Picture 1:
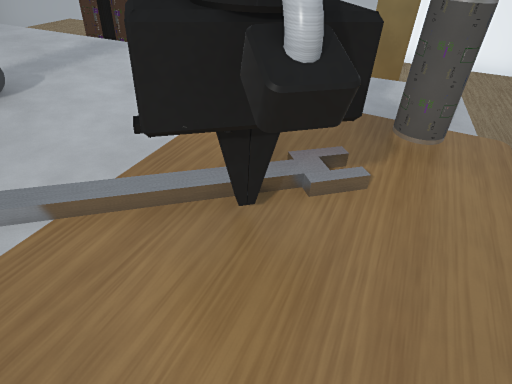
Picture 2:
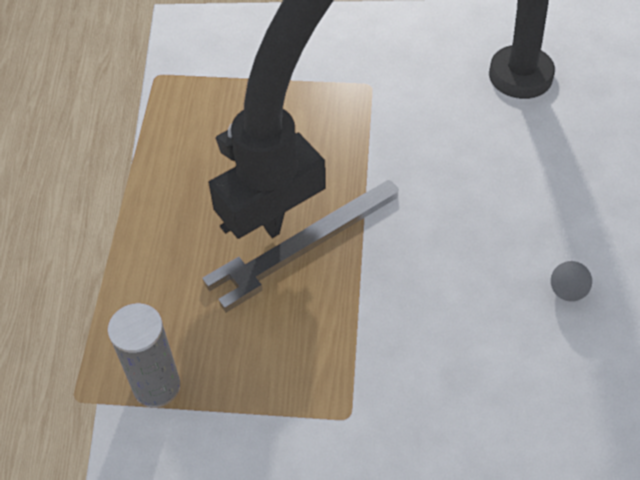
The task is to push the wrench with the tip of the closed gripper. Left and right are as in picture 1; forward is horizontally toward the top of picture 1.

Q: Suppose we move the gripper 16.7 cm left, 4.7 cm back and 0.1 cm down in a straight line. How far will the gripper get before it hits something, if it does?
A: All the way
